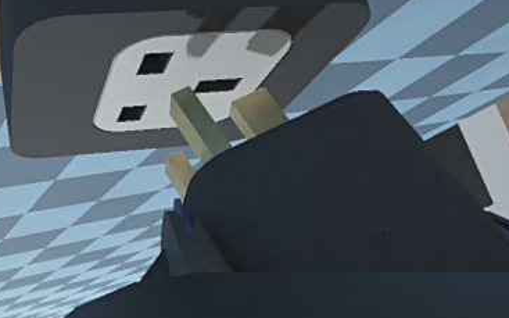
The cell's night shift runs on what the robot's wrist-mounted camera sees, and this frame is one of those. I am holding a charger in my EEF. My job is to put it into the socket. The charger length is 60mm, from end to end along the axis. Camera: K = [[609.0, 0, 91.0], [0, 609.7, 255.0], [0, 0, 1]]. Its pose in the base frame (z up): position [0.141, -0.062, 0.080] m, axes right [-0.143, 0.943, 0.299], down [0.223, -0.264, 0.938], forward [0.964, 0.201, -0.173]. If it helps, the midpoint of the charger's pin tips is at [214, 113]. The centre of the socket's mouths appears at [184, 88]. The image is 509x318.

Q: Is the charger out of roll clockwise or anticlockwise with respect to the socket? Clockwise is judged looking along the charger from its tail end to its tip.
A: Anticlockwise

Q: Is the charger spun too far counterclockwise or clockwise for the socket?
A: Counterclockwise

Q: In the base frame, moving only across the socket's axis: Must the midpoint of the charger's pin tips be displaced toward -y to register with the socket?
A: Yes

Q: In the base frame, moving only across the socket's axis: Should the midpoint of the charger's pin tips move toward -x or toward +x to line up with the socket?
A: +x

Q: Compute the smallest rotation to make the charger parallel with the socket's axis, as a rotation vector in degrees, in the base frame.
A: [16, 14, 2]

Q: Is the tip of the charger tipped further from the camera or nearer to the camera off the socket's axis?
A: Further

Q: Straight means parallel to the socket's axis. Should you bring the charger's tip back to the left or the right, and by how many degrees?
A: The right, 20°

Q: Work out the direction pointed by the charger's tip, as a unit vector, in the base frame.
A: [0.25, -0.12, -0.96]

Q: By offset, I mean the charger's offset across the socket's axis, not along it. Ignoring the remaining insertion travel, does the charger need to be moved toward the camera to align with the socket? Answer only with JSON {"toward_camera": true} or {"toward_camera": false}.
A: {"toward_camera": false}

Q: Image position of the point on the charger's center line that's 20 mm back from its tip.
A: [266, 186]

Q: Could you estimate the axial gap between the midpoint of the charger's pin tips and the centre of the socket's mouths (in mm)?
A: 7.8 mm

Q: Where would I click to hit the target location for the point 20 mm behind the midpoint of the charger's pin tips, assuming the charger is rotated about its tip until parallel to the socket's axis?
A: [232, 203]

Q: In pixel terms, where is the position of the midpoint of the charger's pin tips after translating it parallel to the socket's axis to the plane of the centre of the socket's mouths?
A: [207, 79]

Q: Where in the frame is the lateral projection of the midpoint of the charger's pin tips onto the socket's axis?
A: [190, 121]
